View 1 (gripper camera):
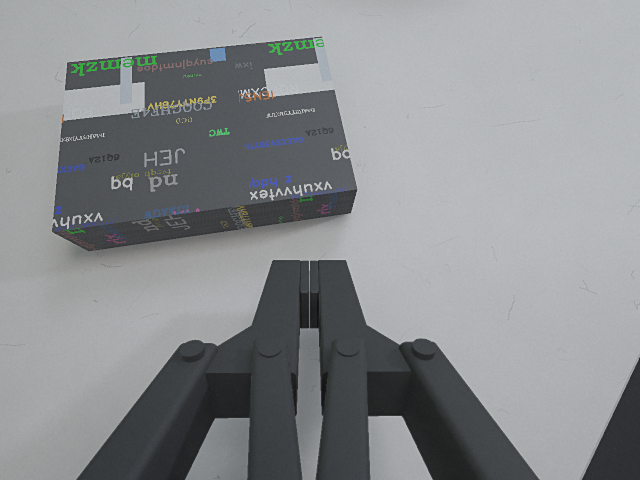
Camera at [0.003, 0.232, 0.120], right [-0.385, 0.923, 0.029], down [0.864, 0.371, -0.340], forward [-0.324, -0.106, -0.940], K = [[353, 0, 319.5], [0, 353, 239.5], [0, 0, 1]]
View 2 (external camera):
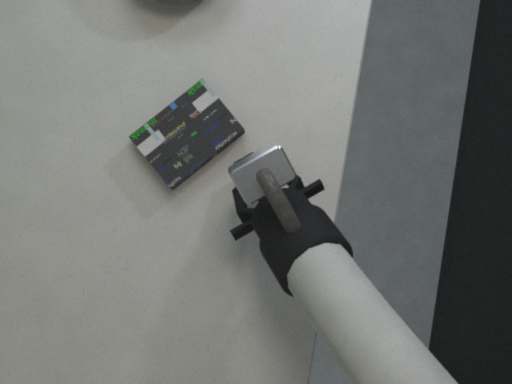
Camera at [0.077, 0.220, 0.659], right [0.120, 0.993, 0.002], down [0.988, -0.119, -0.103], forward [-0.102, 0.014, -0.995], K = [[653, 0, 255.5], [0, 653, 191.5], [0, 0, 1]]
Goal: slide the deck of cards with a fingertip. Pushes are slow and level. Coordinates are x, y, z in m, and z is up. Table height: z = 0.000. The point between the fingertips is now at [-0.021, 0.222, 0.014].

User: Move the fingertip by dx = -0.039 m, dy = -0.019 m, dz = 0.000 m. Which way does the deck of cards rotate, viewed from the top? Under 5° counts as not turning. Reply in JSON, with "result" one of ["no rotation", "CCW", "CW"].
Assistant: {"result": "CCW"}

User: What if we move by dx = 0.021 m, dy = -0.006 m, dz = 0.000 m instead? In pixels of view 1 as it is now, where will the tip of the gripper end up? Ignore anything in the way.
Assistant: [262, 334]

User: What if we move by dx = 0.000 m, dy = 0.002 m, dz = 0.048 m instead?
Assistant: [321, 219]

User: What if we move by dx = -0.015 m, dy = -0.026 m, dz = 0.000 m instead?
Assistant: [255, 206]
